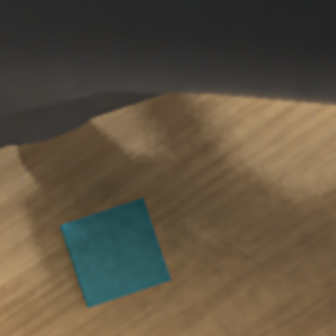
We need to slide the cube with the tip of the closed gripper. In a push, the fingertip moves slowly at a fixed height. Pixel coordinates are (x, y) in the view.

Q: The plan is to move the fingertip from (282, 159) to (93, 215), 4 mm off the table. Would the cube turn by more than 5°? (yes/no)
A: yes

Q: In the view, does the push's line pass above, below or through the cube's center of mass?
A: Above it

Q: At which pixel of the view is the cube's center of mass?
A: (114, 253)

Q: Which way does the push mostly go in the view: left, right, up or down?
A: left
